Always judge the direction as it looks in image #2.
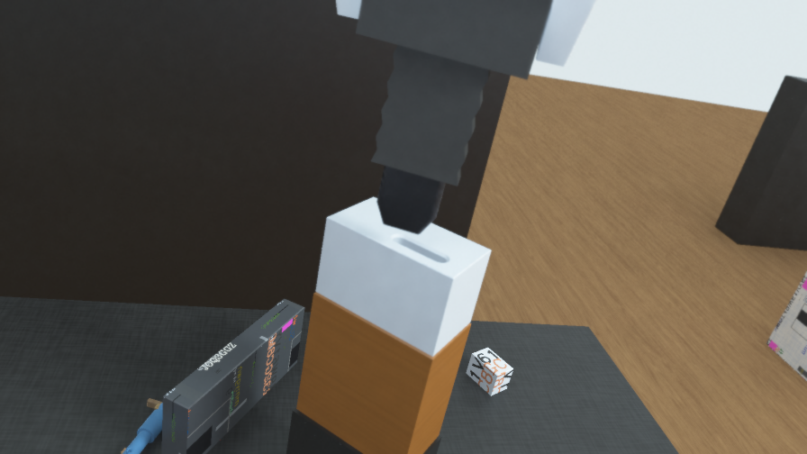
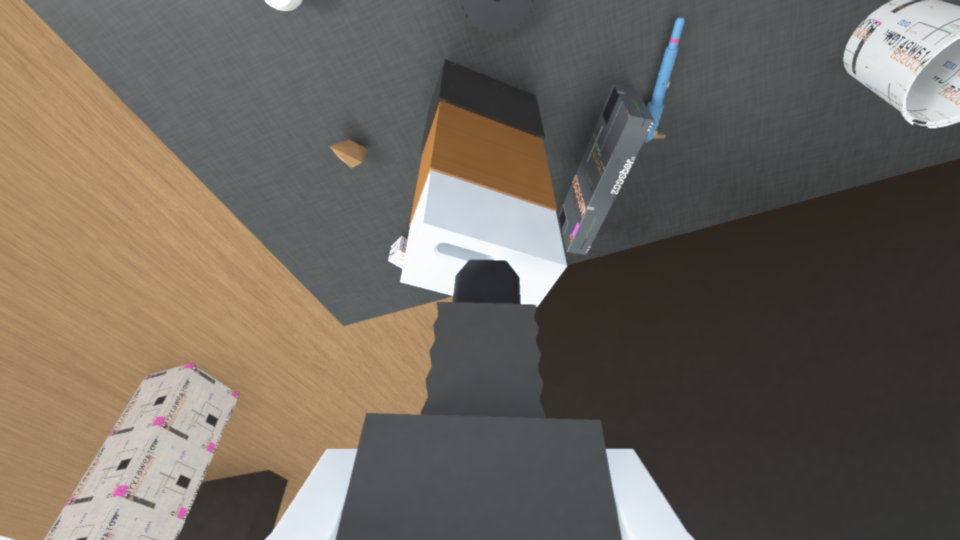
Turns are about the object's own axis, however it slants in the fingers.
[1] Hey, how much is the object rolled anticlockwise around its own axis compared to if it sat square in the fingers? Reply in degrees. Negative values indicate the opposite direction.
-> 0.0
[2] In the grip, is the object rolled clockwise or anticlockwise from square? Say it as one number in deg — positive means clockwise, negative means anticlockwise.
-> 0.0
